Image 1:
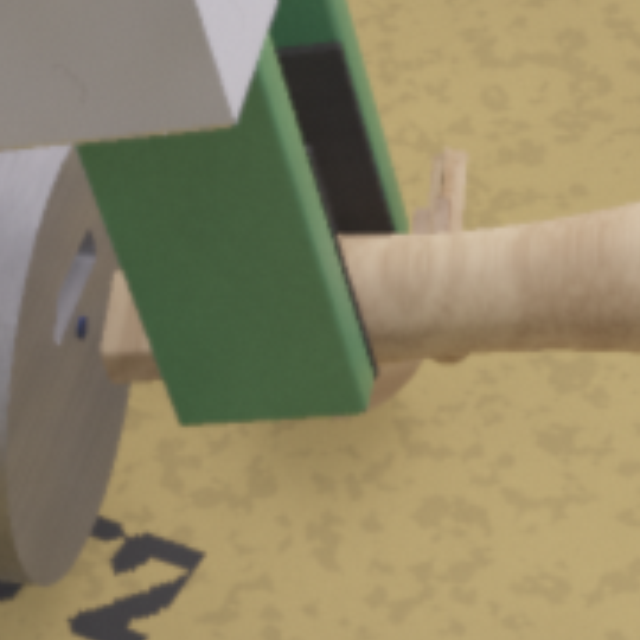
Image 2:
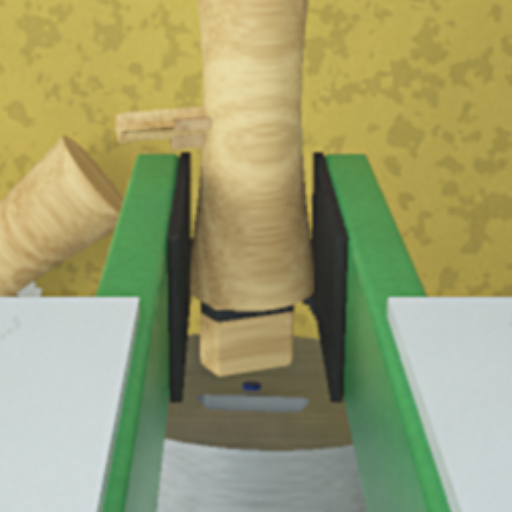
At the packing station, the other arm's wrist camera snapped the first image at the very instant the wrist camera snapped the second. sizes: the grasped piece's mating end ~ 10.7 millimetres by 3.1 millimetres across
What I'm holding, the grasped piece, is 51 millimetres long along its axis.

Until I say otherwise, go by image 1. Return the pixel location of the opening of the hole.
[75, 281]
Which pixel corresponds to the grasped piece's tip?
[113, 322]
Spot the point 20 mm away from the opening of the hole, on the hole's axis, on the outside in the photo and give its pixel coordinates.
[311, 310]
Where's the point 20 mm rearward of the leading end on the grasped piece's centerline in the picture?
[342, 303]
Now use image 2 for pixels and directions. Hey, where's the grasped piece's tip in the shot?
[251, 363]
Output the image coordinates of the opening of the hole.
[253, 403]
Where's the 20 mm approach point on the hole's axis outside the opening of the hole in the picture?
[258, 213]
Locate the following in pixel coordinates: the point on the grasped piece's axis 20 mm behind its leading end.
[252, 191]
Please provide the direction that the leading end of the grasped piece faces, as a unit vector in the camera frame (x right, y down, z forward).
[0.00, 0.97, 0.24]
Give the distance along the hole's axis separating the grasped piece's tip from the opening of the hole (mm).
2.9
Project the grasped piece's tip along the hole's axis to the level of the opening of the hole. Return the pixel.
[250, 390]
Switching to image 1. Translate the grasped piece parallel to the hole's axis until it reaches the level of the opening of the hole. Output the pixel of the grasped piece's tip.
[79, 317]
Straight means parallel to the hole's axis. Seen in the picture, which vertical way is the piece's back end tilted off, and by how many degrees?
Up, 11.2°
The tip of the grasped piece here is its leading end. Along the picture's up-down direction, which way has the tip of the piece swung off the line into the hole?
Downward
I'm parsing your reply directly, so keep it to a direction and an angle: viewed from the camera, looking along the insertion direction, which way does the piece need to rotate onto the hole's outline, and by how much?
clockwise 16.8°
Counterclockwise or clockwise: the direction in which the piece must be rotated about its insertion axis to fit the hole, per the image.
clockwise
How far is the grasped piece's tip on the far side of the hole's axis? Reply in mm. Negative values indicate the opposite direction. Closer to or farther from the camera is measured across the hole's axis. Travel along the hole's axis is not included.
2.9
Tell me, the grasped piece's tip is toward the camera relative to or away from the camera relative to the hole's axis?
away
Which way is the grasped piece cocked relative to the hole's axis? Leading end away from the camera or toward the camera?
away
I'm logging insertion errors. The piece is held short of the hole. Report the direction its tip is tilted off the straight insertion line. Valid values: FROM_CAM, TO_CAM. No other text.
FROM_CAM
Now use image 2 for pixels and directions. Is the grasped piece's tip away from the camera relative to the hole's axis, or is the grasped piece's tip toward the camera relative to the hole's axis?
away
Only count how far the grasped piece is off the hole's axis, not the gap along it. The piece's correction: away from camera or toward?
Toward the camera.
